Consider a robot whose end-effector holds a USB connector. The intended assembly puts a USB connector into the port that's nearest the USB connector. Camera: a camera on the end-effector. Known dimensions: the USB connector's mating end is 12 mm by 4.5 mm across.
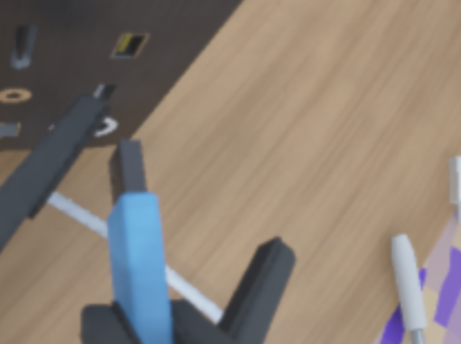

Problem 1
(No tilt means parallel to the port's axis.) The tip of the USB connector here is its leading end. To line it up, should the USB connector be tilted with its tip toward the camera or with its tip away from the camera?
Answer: Tilt it 8° with its tip toward the camera.

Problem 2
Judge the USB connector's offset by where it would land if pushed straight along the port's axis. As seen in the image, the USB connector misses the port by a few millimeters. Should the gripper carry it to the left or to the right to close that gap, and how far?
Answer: To the right, 4 mm

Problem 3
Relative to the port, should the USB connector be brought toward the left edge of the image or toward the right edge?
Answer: It should be brought toward the right edge.

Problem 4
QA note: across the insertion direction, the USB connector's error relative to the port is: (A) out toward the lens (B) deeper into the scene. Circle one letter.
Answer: A
